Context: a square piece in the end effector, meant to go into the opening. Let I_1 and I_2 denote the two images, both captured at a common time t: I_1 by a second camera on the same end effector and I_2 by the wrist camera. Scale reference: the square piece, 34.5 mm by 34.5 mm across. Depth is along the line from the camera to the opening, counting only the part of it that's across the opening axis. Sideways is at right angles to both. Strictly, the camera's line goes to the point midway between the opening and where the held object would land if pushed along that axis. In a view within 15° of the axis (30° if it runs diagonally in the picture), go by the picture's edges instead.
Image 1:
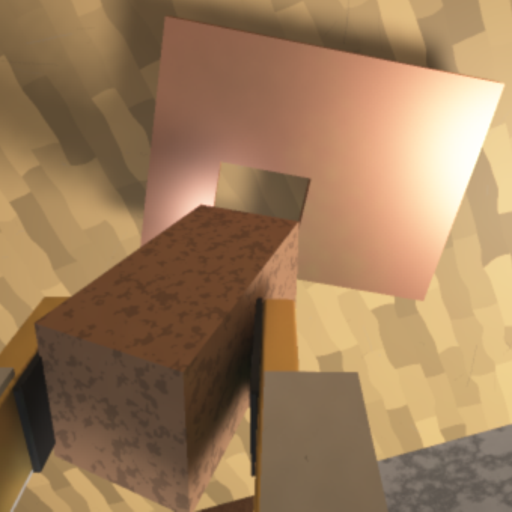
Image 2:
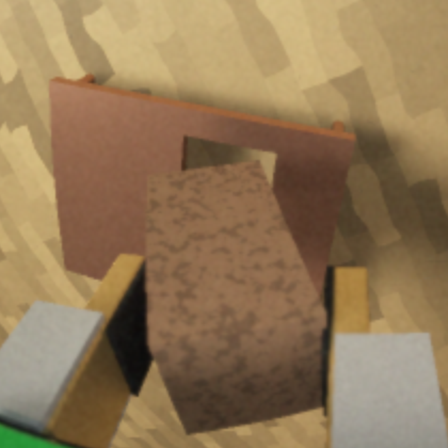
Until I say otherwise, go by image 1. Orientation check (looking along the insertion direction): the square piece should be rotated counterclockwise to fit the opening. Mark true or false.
False
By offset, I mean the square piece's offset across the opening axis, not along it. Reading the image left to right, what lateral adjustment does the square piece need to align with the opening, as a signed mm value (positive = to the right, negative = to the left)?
+2 mm
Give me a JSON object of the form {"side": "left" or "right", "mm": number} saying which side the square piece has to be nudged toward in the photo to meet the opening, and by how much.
{"side": "right", "mm": 2}
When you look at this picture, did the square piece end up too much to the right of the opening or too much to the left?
left
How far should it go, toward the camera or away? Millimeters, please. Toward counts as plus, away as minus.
+5 mm
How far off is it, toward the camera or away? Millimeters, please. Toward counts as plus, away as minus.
-5 mm
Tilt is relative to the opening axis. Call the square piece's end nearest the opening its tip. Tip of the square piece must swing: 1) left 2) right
1
